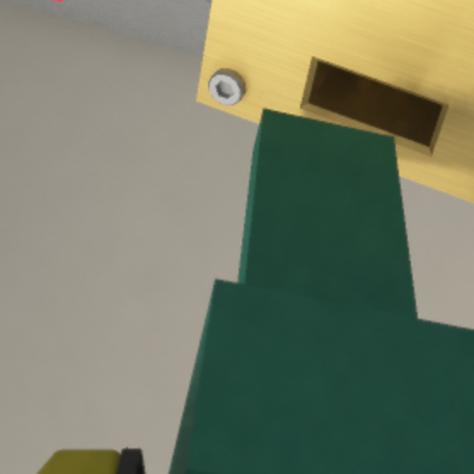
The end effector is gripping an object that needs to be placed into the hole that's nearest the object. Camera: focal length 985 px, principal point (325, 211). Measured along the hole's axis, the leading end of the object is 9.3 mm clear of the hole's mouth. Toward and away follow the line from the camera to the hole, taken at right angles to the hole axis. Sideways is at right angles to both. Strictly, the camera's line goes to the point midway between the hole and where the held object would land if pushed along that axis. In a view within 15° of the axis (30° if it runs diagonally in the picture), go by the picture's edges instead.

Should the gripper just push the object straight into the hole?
No. Tilt the object's rear end 16° to the left and 9° further from the camera, pivoting on its tip. Shift the object 3.8 mm to the right and 5.1 mm nearer to the camera. Then guide it straight in.
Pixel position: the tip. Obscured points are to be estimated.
(323, 141)
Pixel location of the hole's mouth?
(372, 106)
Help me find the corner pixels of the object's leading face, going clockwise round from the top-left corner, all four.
(266, 110), (389, 137), (377, 172), (257, 146)
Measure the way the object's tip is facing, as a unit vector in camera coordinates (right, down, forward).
[0.00, -0.54, 0.84]
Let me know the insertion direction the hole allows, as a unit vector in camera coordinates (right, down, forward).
[0.30, -0.52, 0.80]
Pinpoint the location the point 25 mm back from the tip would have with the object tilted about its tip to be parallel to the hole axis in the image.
(270, 222)
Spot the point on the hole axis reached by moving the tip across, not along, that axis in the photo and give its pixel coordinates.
(357, 132)
